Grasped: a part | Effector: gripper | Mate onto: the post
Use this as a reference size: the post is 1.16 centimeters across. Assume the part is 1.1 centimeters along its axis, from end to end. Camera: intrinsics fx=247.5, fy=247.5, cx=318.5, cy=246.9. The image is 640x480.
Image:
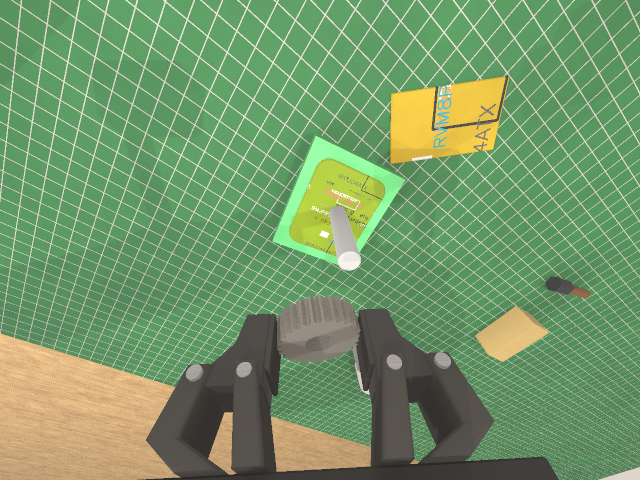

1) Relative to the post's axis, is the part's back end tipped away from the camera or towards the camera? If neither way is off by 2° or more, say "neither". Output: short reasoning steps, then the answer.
If it were straight, the part would be seen about 48° from end-on
It's seen about 59° from end-on
Its back end leans 59 - 48 = 11° away from the camera, so its leading end points towards the camera
So: Away
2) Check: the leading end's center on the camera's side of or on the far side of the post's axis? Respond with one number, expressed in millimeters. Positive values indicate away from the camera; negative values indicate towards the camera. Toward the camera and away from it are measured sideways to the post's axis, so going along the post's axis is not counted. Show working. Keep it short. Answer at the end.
Leading end at [316, 319], post at [349, 262]
Gap along the axis ≈ 26.4 mm
Pushed straight on, it lands at [314, 279]
Its miss has a component of 12.6 px away from the camera
Scale that way ≈ 1.6 px/mm
Offset = 12.6 / 1.6 = 7.9 mm
So: +7.9
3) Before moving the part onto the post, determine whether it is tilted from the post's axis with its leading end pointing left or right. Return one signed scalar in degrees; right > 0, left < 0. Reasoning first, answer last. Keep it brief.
Leading end at [316, 319]
10 mm back along its center line: [319, 341]
If it were straight, that would be at [316, 339]
The difference has a component of 2.3 px right
At about 2.58 px/mm, that's 2.3 / 2.58 = 0.9 mm
Its back end leans asin(0.9 / 10) = 5° that way, so its leading end points left
So: -5
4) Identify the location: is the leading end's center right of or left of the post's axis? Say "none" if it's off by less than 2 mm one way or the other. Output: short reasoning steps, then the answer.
Leading end at [316, 319], post at [349, 262]
Gap along the axis ≈ 26.4 mm
Pushed straight on, it lands at [314, 279]
Its miss has a component of 36.8 px left
Scale that way ≈ 2.0 px/mm
Offset = 36.8 / 2.0 = 18.4 mm
So: Left
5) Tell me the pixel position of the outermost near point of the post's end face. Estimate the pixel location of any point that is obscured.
[348, 253]
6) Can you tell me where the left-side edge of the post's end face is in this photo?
[339, 263]
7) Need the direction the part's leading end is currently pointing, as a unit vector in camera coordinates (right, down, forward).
[-0.15, -0.66, 0.73]
